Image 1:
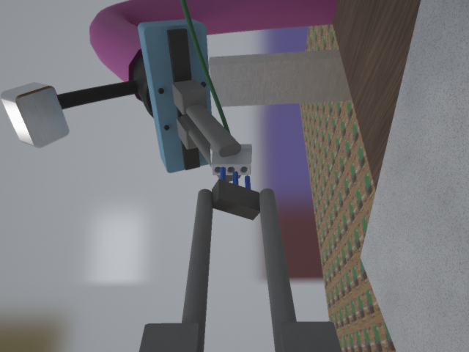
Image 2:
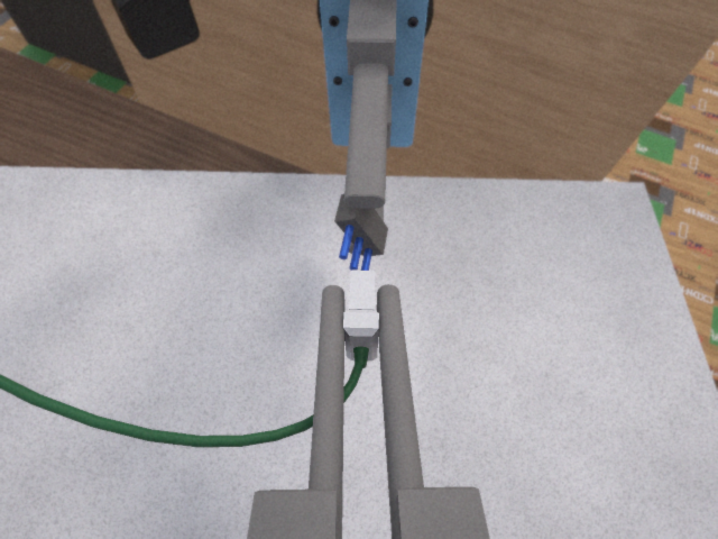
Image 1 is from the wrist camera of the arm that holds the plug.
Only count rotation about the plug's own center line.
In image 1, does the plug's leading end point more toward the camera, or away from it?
Away

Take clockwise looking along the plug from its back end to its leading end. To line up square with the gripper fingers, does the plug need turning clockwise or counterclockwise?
Counterclockwise

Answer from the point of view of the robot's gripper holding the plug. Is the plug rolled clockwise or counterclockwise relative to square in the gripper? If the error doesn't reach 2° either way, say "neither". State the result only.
Clockwise

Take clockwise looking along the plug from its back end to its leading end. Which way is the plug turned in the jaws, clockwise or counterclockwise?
Clockwise

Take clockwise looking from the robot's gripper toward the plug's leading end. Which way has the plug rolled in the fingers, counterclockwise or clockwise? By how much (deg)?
27° clockwise
